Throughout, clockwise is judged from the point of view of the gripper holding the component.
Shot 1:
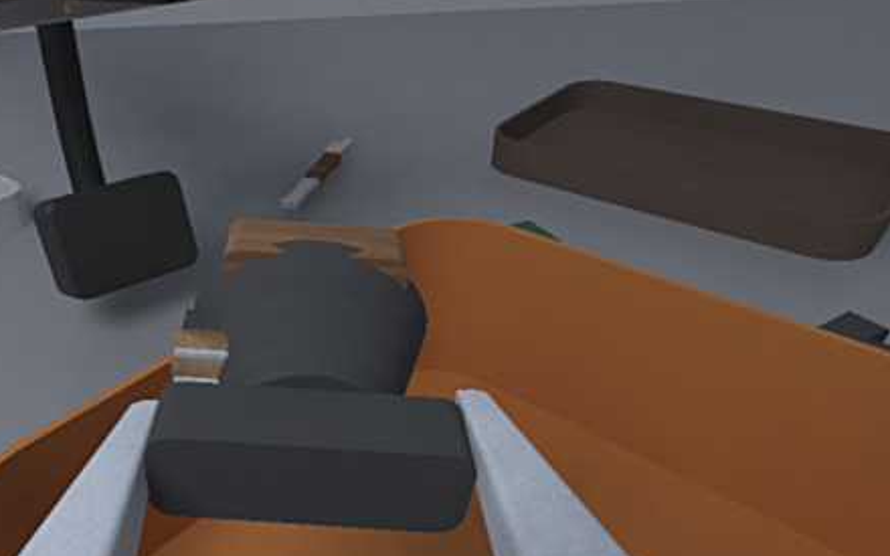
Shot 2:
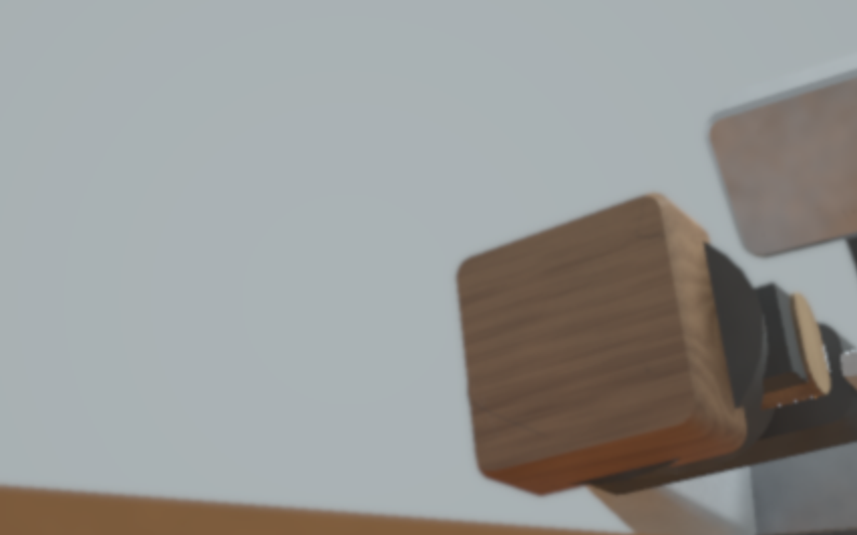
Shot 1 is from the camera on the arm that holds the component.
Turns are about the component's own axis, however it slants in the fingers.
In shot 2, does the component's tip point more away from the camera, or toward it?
toward

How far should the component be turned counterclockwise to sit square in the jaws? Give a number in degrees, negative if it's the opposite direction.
+6

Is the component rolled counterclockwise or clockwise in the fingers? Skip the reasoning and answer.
clockwise
